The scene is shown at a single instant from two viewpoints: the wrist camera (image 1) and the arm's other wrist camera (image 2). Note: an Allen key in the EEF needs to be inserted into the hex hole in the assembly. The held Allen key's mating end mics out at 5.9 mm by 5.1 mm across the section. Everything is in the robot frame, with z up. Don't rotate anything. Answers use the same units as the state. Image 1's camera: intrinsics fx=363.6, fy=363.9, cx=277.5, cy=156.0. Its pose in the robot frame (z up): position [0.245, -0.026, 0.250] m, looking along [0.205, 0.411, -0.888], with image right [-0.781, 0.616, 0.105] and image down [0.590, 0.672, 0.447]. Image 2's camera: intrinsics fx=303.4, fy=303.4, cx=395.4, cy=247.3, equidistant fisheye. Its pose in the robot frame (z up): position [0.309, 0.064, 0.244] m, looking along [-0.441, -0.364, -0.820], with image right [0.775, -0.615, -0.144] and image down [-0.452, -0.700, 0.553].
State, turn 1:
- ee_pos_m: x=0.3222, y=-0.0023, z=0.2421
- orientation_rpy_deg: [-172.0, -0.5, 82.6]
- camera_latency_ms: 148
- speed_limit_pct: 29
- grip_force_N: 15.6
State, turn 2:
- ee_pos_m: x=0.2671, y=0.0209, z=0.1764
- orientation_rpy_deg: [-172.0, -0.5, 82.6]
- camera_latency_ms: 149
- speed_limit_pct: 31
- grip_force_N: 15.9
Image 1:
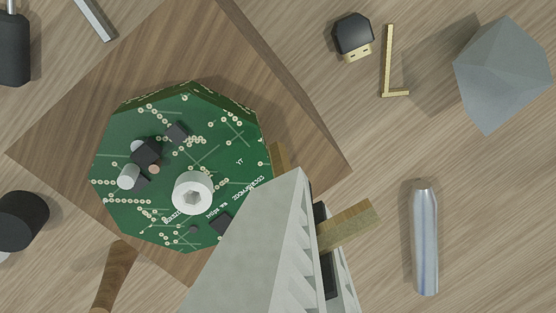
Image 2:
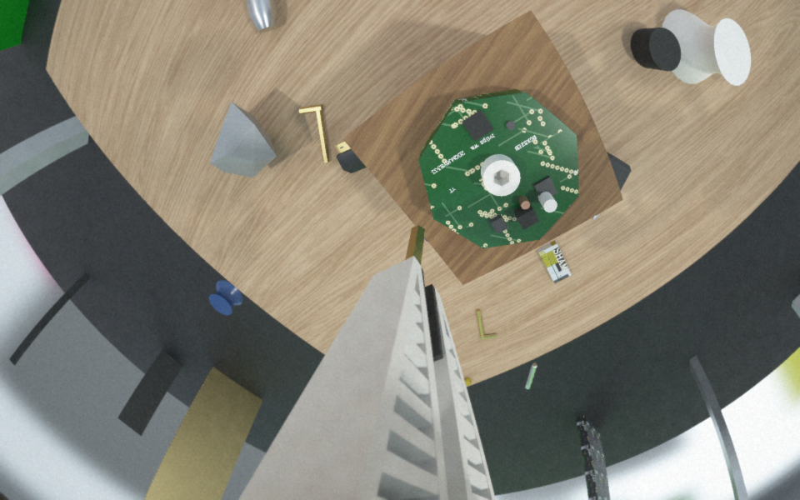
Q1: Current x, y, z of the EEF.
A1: x=0.2671, y=0.0209, z=0.1764

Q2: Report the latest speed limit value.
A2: 31%

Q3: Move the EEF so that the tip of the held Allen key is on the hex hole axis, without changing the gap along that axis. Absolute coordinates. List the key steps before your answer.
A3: Now at x=0.2671, y=0.0209, z=0.1764
Move by x=0.0367, y=-0.0016, z=0.0000
x: 0.2671 + 0.0367 = 0.3038
y: 0.0209 - 0.0016 = 0.0193
z: 0.1764 + 0.0000 = 0.1764
Answer: x=0.3038, y=0.0193, z=0.1764

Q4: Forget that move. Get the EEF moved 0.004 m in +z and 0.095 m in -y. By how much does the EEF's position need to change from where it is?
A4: x=0.0000, y=-0.0950, z=0.0040

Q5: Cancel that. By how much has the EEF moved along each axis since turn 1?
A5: x=-0.0551, y=0.0232, z=-0.0657
